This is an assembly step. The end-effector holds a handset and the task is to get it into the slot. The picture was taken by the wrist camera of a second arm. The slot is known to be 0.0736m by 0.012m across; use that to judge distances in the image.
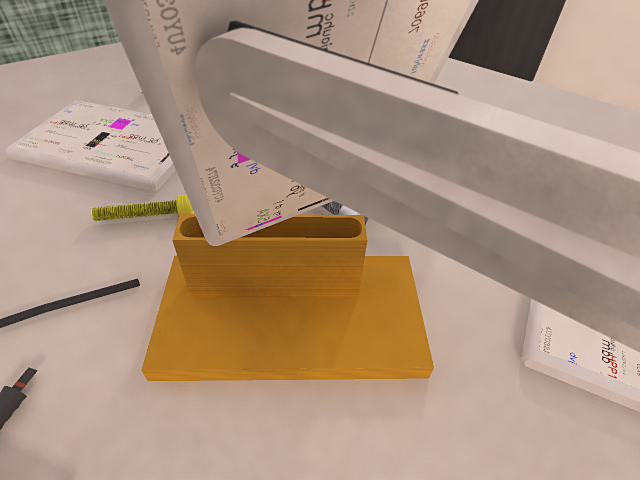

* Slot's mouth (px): (271, 227)
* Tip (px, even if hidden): (297, 203)
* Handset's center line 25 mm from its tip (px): (302, 170)
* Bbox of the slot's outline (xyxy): [181, 216, 361, 237]
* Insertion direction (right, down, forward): [-0.03, 0.69, 0.72]
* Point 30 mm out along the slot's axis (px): (267, 166)
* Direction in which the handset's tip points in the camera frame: [-0.11, 0.33, 0.94]
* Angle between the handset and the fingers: 72°
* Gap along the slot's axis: 17.2 mm
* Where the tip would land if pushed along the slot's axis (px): (298, 236)
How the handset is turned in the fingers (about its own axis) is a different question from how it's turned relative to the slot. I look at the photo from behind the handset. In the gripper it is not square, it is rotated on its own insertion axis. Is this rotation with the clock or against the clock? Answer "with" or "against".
with
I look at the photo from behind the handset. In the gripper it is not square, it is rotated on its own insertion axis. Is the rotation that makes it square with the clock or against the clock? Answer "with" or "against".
against
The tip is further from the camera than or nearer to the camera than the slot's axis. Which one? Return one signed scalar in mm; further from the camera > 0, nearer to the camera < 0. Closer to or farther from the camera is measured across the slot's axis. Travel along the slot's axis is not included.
-6.0
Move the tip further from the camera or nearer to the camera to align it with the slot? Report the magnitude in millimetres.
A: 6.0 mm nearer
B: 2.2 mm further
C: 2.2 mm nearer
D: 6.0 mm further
D
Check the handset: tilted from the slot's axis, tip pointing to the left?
Yes
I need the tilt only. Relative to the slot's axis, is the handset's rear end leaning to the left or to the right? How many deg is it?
3° right
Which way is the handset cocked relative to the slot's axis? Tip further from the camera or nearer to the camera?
Further
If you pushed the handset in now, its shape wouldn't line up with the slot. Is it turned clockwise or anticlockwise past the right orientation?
It's turned anticlockwise past it.
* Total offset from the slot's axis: 12.0 mm
